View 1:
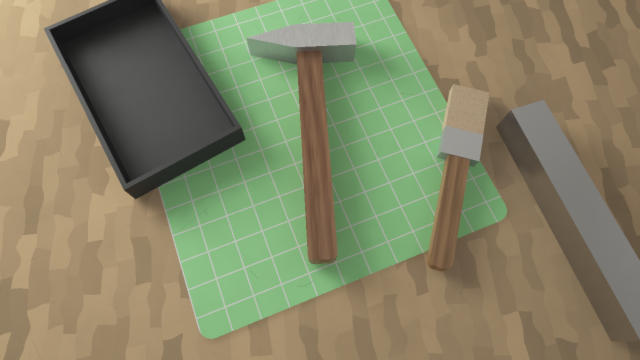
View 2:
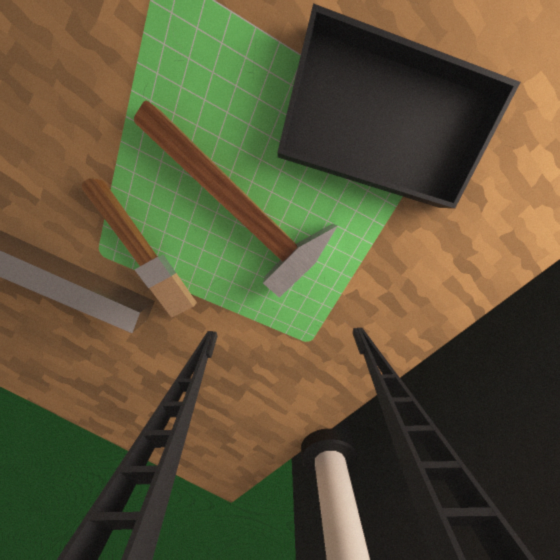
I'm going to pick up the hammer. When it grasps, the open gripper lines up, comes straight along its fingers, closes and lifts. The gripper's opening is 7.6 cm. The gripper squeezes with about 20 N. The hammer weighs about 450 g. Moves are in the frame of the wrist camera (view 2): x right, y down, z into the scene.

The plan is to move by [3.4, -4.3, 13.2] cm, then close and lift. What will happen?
A finger hits the hammer on the way in.

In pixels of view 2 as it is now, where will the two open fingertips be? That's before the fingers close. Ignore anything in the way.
[278, 268] and [343, 266]

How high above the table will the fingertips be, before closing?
1.1 cm
